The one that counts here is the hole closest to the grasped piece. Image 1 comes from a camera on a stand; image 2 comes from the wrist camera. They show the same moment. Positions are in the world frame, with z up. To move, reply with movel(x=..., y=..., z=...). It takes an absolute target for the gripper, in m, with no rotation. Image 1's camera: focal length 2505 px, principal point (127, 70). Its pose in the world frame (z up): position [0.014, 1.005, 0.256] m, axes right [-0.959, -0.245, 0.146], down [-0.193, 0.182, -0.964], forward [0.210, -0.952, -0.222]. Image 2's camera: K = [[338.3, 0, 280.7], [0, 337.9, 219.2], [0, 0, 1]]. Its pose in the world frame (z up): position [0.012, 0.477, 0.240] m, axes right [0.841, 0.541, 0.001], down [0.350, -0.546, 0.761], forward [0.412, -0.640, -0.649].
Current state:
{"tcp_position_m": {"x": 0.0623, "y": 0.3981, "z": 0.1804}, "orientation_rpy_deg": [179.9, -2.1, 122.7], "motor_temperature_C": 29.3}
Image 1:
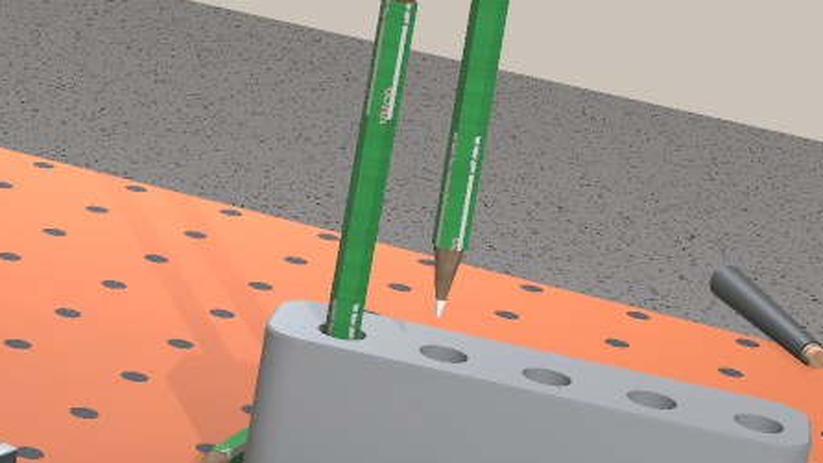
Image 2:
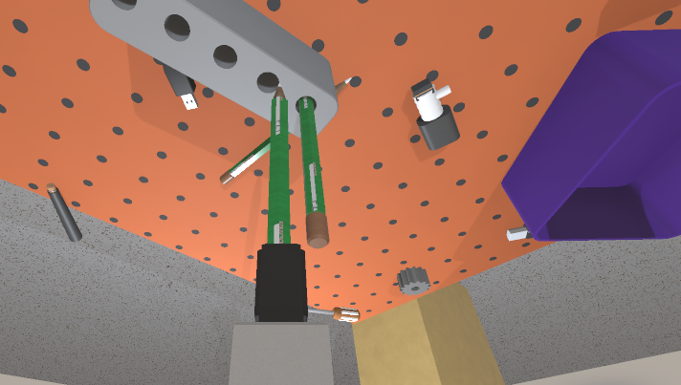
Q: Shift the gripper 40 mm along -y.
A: movel(x=0.0623, y=0.3581, z=0.1804)
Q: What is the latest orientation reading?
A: [179.9, -2.1, 122.7]
